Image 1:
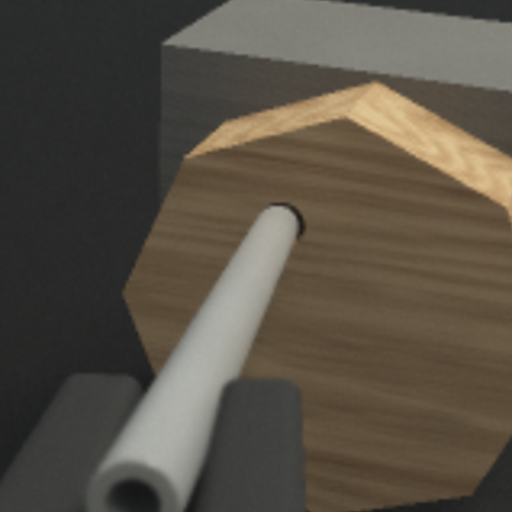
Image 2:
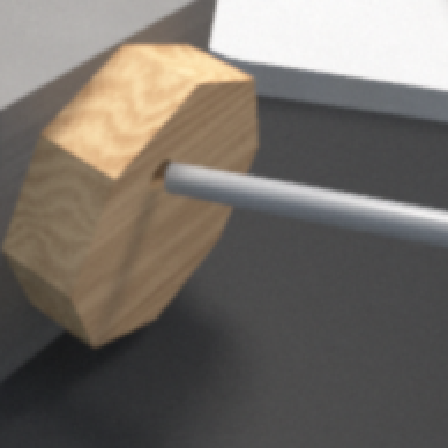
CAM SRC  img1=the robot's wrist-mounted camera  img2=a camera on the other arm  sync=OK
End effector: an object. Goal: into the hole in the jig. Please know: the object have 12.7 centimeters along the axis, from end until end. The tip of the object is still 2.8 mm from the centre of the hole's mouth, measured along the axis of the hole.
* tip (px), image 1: [277, 226]
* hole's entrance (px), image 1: [282, 225]
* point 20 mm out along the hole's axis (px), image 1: [244, 271]
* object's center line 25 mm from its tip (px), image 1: [263, 253]
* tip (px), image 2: [171, 178]
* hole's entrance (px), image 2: [160, 175]
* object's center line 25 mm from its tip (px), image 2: [275, 197]
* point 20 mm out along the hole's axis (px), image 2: [232, 217]
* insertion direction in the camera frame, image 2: [-0.75, -0.45, 0.48]
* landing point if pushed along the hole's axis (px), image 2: [161, 172]
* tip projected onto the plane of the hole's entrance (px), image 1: [282, 220]

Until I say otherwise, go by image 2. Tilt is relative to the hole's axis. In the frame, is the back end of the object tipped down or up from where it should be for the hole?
up

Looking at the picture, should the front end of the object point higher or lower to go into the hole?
higher

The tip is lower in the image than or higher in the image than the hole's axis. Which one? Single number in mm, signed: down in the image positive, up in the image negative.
-0.6

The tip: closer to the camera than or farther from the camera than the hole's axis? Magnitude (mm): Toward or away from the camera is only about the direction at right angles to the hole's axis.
0.6 mm closer
